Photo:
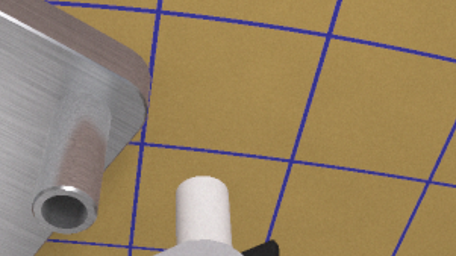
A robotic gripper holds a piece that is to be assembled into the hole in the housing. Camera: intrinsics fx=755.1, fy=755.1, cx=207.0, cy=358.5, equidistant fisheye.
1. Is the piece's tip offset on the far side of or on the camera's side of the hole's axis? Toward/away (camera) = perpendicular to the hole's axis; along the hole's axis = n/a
Camera's side
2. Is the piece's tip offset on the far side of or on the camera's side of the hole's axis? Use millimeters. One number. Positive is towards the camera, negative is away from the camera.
18.4
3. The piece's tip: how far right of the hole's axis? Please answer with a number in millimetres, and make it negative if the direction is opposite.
19.5
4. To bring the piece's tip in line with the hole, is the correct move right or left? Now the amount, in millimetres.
19.5 mm left
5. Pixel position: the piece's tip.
(202, 194)
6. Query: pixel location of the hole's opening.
(64, 212)
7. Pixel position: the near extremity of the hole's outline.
(64, 195)
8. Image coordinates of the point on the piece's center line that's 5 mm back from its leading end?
(203, 222)
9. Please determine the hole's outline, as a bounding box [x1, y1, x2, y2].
[41, 195, 87, 228]
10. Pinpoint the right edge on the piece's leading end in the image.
(228, 197)
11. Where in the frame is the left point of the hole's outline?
(40, 210)
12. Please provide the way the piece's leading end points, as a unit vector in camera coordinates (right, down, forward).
[-0.03, -0.85, 0.53]
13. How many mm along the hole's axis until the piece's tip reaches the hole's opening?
13.0 mm
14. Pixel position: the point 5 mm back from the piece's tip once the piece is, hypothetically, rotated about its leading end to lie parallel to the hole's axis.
(202, 221)
